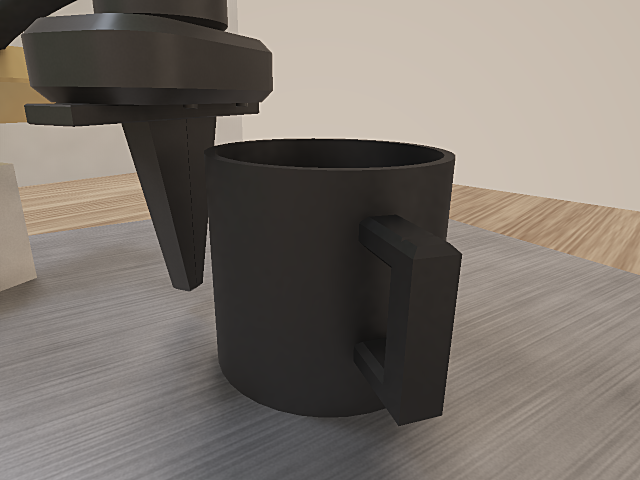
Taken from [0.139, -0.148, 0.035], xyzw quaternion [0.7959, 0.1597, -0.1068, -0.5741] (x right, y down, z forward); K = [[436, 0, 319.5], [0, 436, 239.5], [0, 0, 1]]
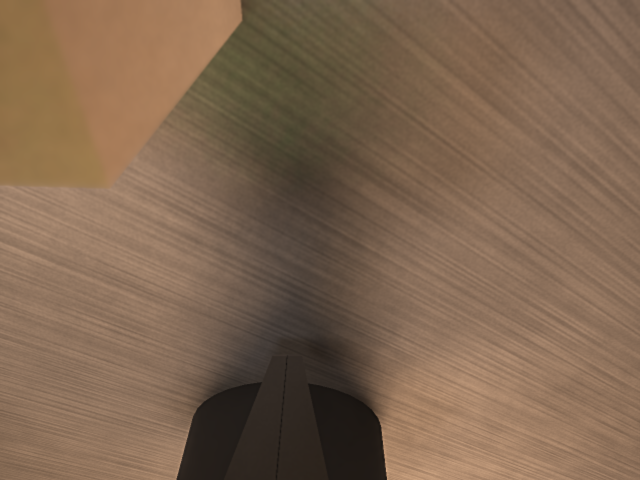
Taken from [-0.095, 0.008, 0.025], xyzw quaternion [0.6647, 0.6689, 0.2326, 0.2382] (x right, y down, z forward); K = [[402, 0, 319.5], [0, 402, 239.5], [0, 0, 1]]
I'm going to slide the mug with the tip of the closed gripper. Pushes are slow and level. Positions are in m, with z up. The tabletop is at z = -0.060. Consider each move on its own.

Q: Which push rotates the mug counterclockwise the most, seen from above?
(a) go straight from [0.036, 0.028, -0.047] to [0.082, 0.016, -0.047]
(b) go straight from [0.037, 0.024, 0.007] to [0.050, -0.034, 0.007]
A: (b)

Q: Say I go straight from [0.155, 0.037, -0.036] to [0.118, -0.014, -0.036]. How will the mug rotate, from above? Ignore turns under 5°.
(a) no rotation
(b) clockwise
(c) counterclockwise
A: b

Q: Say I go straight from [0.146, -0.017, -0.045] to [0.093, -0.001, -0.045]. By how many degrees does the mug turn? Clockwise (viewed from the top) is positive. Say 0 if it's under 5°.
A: -16

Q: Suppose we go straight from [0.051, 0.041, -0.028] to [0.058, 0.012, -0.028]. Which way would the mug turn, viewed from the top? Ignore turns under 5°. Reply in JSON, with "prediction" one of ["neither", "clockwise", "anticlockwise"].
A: {"prediction": "anticlockwise"}
